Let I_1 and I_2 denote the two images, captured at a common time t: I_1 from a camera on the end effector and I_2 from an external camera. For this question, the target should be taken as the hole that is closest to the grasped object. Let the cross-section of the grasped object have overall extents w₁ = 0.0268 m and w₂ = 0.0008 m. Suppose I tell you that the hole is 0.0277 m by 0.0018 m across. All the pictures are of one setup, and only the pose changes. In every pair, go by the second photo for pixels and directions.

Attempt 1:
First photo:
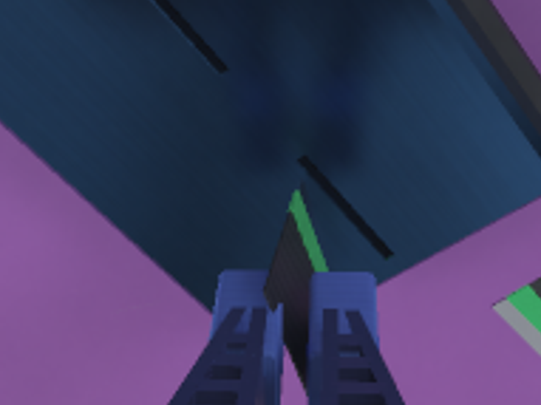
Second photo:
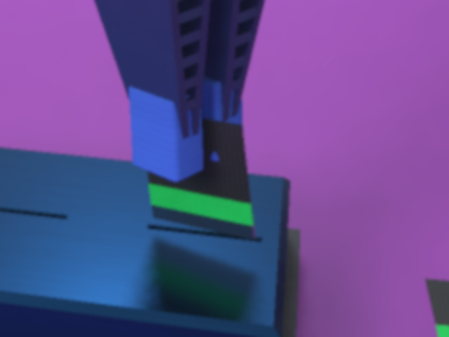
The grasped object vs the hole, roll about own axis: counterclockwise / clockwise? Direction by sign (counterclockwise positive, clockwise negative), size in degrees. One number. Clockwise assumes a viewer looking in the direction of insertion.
-19

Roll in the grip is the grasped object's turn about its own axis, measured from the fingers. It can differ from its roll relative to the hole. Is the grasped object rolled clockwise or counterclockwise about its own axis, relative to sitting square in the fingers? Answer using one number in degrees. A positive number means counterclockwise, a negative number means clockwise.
18

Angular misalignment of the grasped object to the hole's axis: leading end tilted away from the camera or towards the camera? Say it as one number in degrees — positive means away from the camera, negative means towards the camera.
5

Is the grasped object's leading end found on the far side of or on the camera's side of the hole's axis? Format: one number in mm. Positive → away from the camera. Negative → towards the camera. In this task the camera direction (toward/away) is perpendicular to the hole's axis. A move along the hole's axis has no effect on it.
-6

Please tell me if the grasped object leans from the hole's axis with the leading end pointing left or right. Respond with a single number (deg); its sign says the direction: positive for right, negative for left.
8

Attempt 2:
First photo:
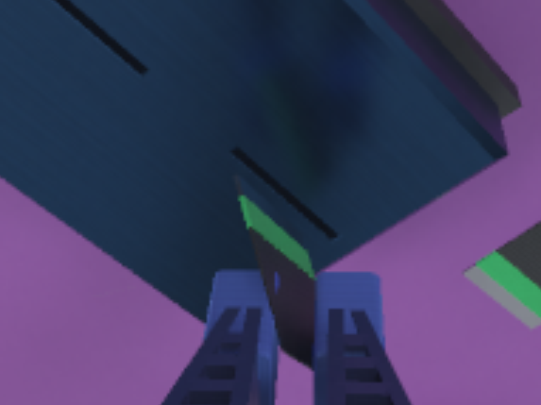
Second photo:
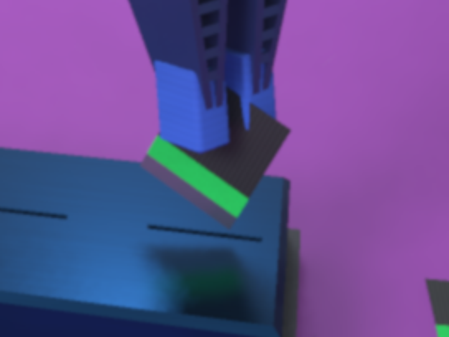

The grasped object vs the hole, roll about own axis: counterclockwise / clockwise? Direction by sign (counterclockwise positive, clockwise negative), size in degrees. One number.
-16

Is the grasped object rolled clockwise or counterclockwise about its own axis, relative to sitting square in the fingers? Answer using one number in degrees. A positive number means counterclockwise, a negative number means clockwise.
23

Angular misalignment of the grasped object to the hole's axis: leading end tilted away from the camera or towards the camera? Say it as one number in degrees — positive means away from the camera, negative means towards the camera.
2

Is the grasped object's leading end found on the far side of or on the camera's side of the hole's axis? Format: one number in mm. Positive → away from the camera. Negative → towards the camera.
2

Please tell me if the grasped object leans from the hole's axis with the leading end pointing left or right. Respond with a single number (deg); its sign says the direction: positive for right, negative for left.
-25

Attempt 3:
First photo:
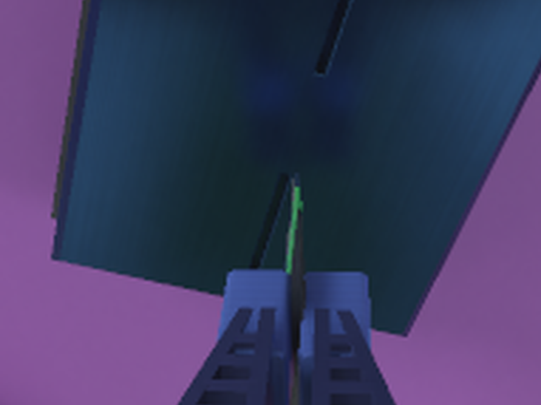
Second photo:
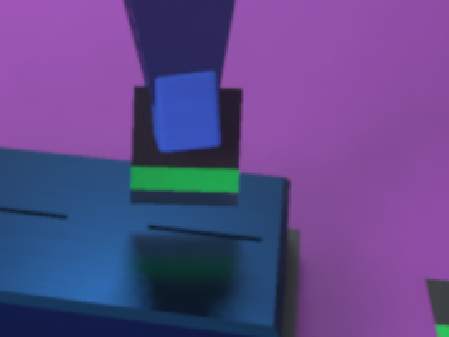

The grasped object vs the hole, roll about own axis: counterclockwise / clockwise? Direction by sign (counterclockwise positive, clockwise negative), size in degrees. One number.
11

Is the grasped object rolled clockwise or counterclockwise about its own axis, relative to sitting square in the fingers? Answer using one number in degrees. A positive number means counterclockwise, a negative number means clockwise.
-5

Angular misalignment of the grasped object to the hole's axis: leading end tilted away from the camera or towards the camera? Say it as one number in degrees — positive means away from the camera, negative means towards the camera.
-3

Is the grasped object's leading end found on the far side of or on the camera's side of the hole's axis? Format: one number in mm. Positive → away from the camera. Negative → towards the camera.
4

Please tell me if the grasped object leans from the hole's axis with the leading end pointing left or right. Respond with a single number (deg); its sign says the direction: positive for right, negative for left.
0

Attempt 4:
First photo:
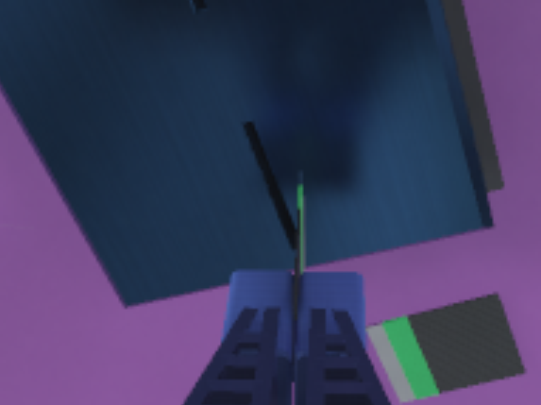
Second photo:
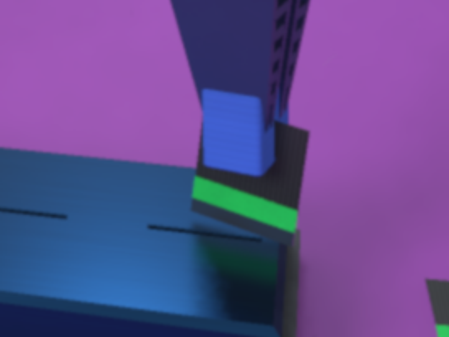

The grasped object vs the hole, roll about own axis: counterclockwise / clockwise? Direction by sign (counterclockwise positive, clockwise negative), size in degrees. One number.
-18

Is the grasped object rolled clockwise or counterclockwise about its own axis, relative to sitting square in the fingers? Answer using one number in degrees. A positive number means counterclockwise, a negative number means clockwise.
0

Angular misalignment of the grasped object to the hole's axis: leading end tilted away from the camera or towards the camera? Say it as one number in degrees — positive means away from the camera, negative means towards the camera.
1

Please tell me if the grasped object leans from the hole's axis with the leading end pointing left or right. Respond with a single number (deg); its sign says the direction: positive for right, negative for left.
-5

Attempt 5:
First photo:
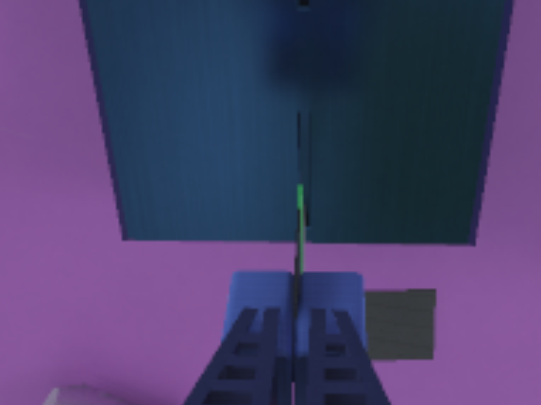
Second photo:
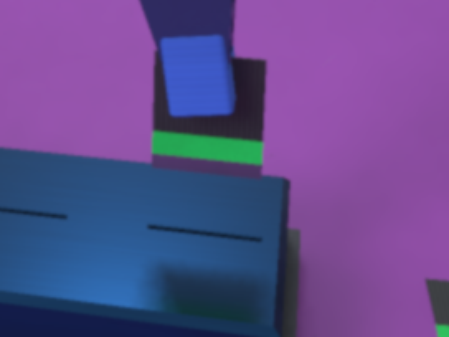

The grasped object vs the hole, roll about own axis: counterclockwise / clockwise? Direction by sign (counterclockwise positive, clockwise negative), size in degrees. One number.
0

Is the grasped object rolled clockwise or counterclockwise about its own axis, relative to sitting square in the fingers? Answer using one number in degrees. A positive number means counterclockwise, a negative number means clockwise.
0

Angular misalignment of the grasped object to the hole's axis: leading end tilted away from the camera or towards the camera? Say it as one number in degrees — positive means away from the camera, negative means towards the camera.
0

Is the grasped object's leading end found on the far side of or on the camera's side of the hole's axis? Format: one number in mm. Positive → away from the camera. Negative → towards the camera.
0

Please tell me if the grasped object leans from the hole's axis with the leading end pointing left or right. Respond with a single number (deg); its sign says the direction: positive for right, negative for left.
0

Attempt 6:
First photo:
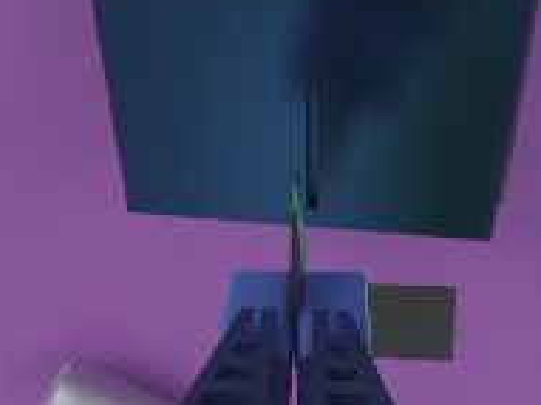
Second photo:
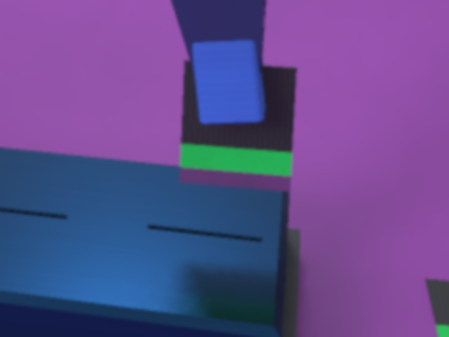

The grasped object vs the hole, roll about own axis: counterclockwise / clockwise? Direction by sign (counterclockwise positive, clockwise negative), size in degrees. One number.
4

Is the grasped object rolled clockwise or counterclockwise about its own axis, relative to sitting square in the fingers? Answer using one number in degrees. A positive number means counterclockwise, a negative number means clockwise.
4

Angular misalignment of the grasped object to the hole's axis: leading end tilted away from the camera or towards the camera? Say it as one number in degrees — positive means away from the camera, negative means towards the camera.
-6

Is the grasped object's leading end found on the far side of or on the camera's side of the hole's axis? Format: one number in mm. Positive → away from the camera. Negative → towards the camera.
-1

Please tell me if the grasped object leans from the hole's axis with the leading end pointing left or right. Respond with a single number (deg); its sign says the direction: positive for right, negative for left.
-1
